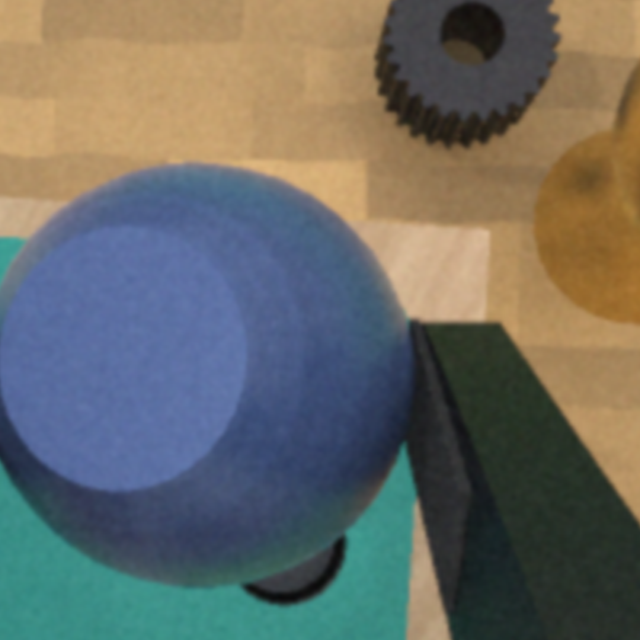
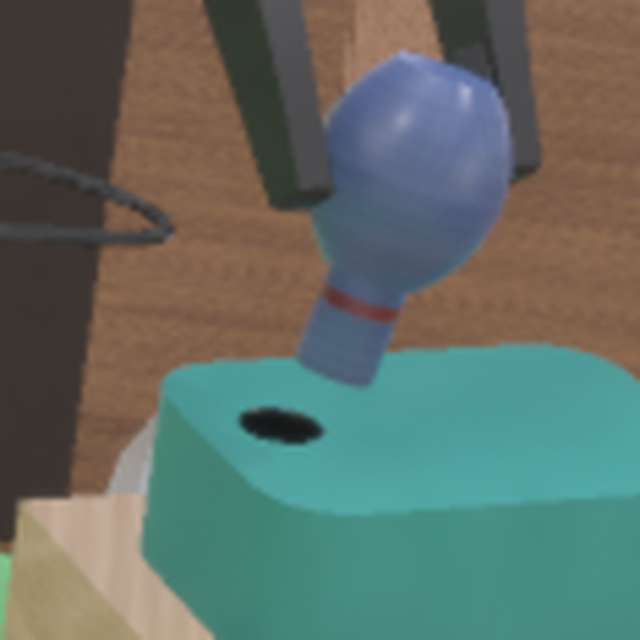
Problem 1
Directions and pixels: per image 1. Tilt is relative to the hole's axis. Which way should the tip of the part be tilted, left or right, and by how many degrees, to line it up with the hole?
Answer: Left, 15 degrees
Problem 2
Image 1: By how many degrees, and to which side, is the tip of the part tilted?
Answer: 15° to the right
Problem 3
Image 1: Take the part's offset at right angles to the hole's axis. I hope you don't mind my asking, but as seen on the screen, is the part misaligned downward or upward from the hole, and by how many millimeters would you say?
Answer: Upward, 11.8 mm
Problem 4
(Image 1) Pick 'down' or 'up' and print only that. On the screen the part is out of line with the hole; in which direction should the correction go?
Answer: down
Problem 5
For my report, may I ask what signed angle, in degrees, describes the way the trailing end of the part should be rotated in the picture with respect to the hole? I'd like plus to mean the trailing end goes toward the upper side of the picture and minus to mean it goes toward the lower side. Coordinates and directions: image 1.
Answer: +2°
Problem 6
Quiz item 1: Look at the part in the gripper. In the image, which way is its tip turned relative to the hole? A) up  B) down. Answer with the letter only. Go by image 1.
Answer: A
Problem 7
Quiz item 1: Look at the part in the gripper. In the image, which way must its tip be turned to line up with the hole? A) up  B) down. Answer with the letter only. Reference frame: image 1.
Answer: B
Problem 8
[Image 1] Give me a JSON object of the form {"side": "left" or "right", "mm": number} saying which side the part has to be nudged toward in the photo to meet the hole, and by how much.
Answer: {"side": "left", "mm": 1.2}
